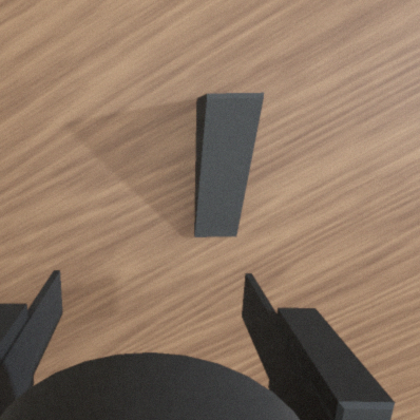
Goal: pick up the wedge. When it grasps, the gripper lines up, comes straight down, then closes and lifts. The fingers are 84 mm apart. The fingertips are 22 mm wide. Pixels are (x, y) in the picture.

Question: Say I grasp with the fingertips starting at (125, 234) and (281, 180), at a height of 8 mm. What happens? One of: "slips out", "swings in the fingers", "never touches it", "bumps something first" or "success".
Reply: slips out
